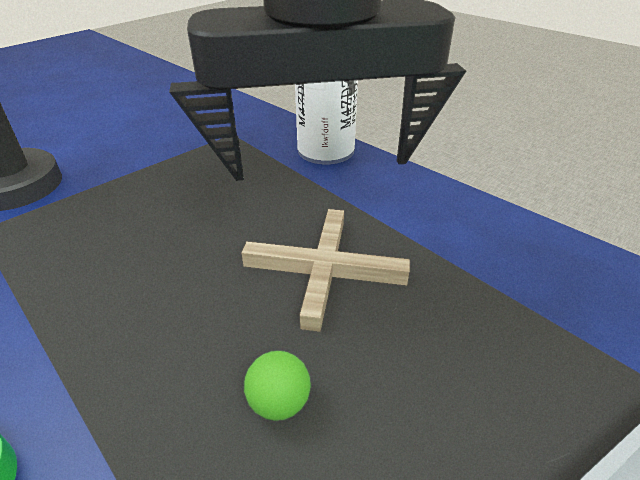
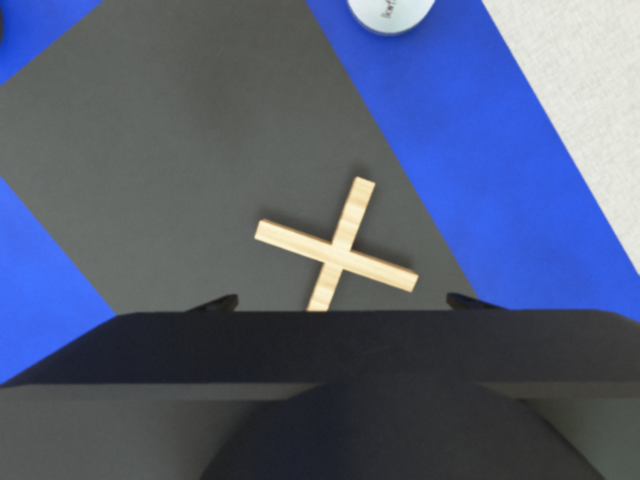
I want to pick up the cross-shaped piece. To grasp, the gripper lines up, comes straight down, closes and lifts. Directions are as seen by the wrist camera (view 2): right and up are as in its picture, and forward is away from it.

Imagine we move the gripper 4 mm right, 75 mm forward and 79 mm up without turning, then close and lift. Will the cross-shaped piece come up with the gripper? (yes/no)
no
